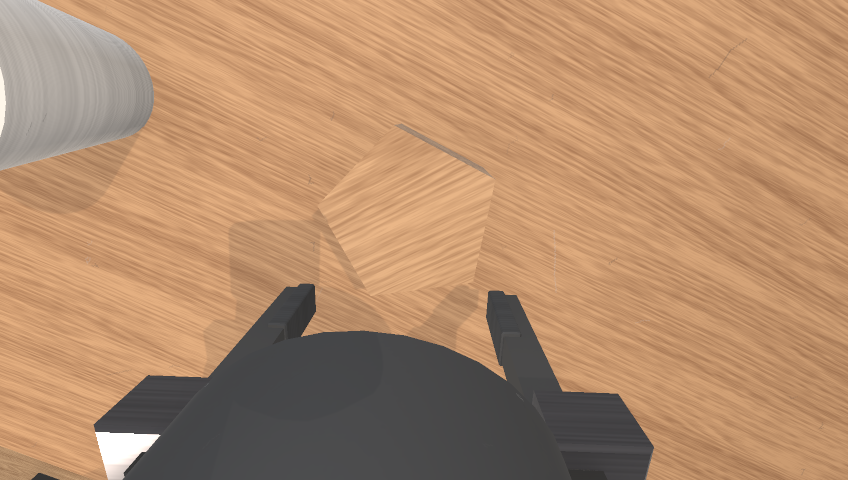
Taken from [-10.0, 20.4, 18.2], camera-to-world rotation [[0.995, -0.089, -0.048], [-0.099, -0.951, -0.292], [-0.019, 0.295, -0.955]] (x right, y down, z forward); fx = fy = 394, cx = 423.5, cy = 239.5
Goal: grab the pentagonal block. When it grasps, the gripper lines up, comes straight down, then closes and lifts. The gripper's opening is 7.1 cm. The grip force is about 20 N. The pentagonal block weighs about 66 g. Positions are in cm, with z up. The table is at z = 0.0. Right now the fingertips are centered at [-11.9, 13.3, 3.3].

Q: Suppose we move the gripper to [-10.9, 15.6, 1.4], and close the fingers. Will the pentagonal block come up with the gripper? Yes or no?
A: Yes

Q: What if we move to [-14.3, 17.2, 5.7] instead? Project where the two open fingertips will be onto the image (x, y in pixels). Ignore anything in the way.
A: [202, 227] and [416, 235]

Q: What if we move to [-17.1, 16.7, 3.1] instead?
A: [174, 229] and [351, 236]

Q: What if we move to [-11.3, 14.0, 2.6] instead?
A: [331, 274] and [497, 281]

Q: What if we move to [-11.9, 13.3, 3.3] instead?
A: [315, 298] and [486, 304]

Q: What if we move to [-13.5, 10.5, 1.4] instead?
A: [305, 336] and [452, 341]

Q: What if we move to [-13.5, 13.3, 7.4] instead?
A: [231, 358] and [454, 366]
